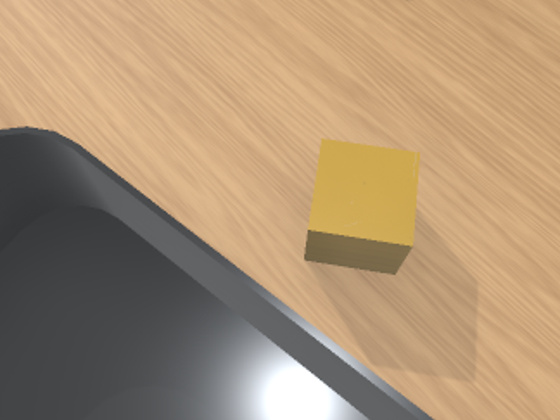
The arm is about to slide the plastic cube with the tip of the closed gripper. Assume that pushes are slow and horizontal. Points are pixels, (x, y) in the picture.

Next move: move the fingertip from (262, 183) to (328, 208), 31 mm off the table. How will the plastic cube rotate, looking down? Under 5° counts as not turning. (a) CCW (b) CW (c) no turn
a
